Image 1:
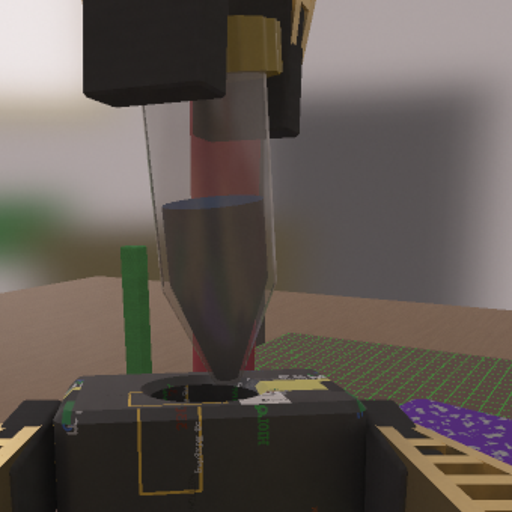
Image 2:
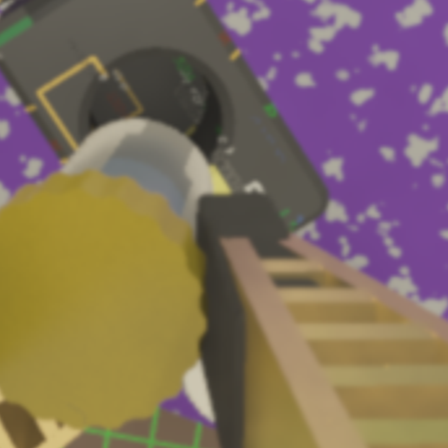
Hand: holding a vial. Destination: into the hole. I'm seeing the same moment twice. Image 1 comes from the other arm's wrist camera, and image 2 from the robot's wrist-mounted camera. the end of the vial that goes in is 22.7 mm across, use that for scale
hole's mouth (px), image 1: (204, 387)
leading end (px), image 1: (227, 379)
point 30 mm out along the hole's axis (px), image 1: (202, 244)
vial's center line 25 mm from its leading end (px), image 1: (217, 261)
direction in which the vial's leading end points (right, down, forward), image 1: [0.08, 0.95, 0.30]
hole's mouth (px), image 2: (156, 124)
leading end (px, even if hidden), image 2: (156, 156)
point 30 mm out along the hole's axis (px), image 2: (170, 170)
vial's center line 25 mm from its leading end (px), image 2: (134, 200)
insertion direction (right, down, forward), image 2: [0.03, -0.14, 0.99]
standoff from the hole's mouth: 2.0 mm
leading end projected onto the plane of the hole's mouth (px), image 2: (156, 153)
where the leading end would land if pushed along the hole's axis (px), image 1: (227, 389)

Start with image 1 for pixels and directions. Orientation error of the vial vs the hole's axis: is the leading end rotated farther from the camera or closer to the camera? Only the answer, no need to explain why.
farther

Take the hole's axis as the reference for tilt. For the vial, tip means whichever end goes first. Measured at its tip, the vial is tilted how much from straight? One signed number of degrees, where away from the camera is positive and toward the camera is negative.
+10.9°

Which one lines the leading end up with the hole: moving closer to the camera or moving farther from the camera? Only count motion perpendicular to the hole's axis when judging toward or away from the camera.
farther

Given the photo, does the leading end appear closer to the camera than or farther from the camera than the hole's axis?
closer

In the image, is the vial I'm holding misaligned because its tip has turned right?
Yes

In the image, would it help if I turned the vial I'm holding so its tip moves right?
No

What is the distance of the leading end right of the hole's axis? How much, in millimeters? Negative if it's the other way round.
4.7

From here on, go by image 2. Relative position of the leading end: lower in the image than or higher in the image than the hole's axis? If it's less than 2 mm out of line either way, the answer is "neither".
lower

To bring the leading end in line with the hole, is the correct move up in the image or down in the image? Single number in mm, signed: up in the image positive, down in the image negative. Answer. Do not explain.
5.3

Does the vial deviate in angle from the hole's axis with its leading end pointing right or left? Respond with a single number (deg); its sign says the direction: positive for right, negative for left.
11.7

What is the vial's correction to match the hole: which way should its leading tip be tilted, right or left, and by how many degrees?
Left, 11.7 degrees
